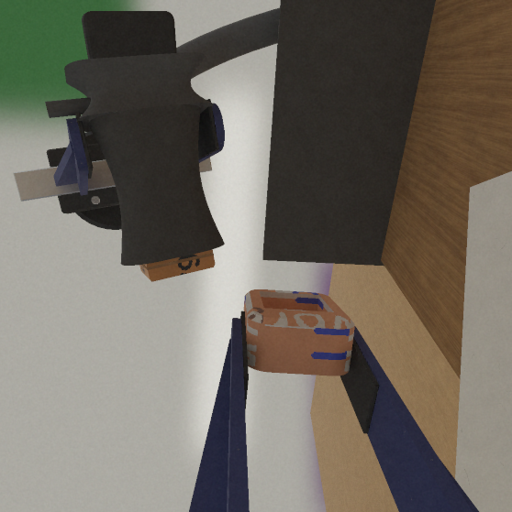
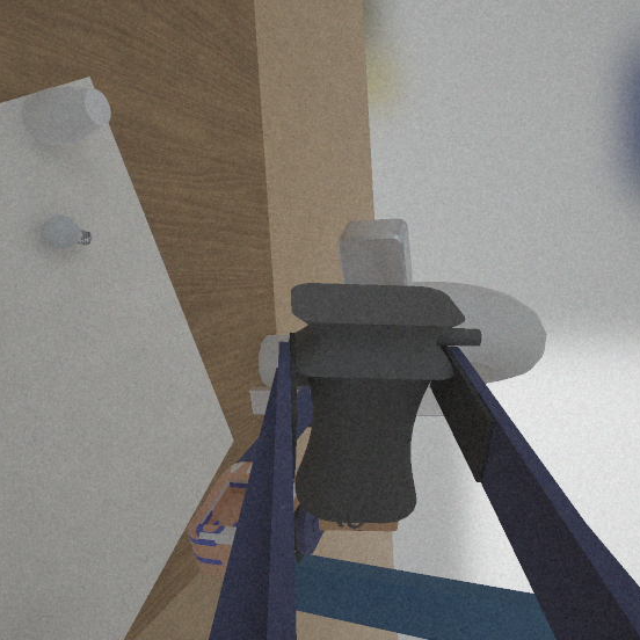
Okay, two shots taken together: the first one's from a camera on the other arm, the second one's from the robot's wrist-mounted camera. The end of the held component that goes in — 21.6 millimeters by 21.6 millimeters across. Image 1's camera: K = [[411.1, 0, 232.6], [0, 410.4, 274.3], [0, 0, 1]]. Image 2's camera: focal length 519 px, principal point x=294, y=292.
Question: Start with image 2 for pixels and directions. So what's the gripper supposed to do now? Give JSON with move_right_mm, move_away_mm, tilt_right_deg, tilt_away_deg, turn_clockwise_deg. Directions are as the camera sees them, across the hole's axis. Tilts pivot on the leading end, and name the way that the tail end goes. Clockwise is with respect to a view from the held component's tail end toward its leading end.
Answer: {"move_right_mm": -33.6, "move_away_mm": 22.6, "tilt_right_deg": -12, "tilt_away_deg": 6, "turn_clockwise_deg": 19}
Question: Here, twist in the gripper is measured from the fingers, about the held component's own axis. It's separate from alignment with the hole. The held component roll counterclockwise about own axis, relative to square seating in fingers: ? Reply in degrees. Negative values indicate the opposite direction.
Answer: 0
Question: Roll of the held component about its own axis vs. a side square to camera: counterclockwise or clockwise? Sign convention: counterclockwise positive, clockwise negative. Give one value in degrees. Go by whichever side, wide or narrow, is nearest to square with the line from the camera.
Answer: 11
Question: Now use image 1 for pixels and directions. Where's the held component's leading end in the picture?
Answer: x=176, y=270
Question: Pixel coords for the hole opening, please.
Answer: x=293, y=300
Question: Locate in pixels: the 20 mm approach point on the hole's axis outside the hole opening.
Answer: x=299, y=242
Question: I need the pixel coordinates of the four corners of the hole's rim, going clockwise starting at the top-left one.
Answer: x=259, y=291, x=319, y=294, x=334, y=312, x=264, y=307
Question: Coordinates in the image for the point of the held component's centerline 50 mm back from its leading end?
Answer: x=145, y=118
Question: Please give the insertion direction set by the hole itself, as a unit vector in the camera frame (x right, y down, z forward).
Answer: [-0.07, 0.98, 0.20]
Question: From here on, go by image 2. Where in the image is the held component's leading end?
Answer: x=353, y=503
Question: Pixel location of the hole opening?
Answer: x=243, y=502
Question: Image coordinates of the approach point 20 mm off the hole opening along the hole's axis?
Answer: x=229, y=452
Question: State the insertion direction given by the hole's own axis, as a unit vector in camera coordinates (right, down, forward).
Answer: [0.19, 0.94, 0.29]
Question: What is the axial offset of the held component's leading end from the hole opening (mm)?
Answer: 7.0 mm
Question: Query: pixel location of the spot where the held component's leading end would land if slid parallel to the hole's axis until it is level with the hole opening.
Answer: x=356, y=522
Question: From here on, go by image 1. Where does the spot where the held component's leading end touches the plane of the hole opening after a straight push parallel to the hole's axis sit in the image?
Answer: x=176, y=290
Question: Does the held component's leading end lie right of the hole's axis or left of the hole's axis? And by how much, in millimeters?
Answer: left, 40.3 mm
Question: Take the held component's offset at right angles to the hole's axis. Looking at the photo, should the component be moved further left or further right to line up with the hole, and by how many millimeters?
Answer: Further right, 40.3 mm
